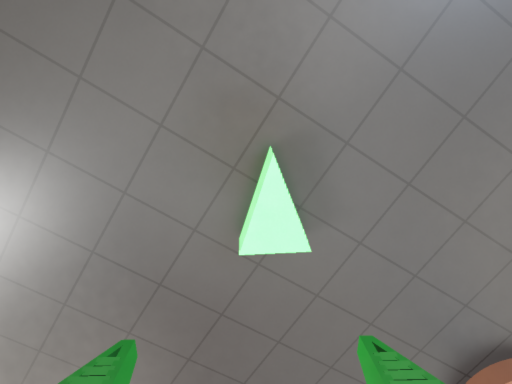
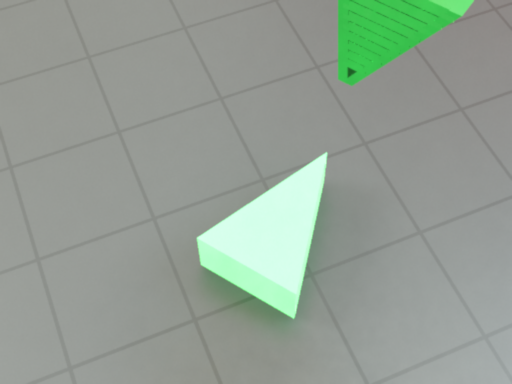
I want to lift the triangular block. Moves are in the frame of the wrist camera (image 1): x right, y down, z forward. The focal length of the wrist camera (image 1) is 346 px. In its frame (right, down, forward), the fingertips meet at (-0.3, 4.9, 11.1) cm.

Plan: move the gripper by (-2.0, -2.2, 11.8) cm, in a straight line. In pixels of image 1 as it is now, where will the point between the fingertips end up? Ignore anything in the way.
(221, 233)

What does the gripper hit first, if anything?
The triangular block

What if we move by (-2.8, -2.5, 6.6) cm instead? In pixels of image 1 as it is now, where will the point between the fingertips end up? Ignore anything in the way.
(196, 239)

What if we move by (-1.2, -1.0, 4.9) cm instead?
(224, 276)

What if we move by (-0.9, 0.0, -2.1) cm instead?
(212, 382)

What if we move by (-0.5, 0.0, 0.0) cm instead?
(233, 346)
